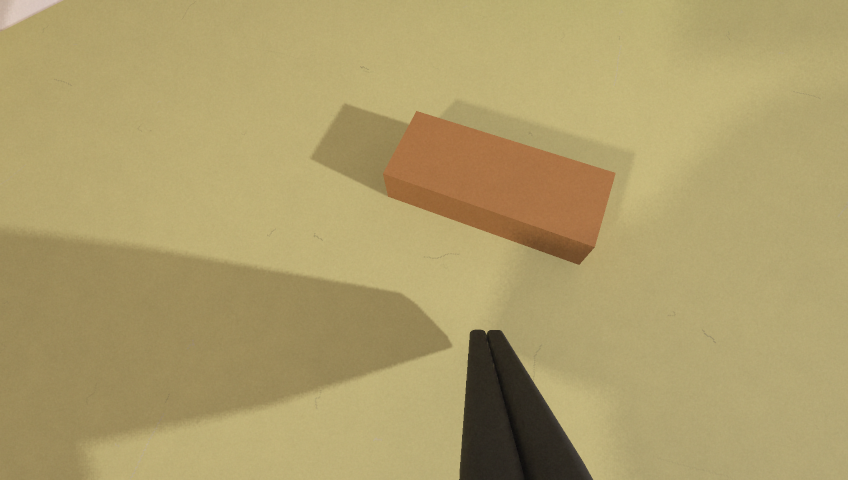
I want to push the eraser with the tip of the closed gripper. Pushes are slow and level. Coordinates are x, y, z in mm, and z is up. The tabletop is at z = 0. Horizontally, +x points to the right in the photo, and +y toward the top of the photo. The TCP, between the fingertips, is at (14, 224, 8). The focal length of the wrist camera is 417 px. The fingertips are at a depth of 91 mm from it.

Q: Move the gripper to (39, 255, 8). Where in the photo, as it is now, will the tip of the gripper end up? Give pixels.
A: (577, 214)

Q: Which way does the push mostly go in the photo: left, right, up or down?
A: up

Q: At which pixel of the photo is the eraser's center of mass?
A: (495, 185)

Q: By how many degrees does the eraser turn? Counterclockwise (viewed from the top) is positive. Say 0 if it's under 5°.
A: 20

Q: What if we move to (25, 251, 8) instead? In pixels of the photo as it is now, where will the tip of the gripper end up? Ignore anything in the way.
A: (520, 231)
